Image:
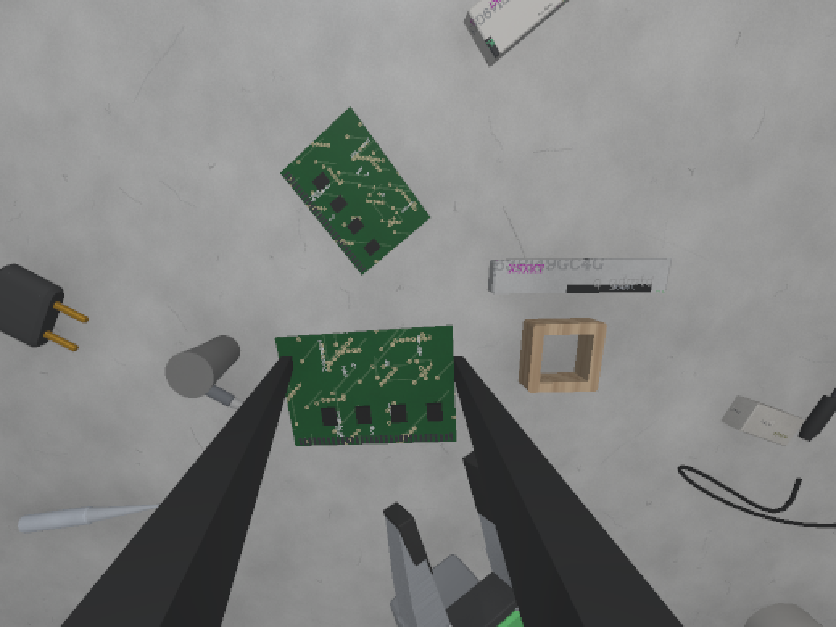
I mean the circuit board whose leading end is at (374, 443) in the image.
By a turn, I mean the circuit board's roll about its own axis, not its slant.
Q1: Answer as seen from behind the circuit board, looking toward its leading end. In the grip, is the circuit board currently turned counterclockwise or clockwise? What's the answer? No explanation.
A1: clockwise
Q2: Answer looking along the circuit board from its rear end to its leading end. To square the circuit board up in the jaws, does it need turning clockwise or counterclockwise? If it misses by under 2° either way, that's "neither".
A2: counterclockwise
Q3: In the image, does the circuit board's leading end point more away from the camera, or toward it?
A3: away
